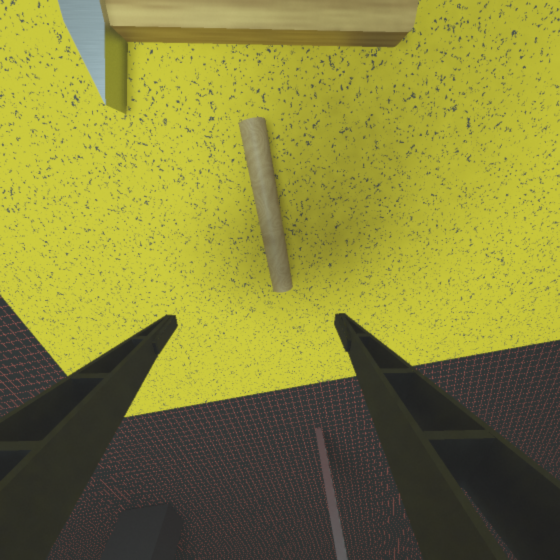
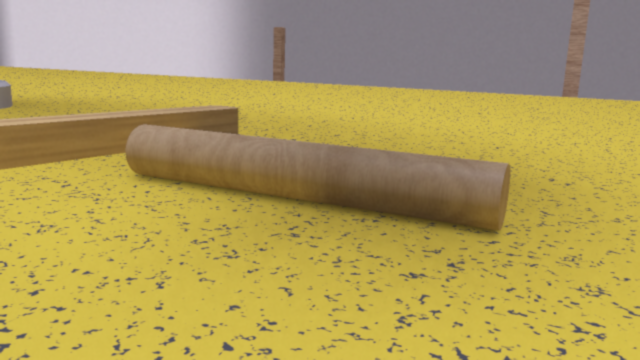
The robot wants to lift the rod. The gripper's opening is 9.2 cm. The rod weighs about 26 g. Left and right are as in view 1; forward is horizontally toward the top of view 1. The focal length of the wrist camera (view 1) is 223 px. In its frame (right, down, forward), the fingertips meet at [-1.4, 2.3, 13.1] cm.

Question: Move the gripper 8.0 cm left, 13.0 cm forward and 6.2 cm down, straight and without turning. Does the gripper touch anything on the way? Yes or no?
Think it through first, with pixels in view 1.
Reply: Path of the gripper's tip: [256, 319] to [119, 78]
Height above the table: 9.7 cm to 3.5 cm
Nothing is in the way.
Answer: No

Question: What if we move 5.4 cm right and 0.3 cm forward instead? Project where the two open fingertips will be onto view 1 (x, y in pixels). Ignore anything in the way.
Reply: [269, 314] and [424, 313]

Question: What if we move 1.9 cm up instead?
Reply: [162, 341] and [343, 339]

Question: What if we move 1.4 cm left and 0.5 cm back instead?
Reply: [155, 328] and [310, 326]

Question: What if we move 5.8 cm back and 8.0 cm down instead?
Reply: [219, 323] and [309, 322]
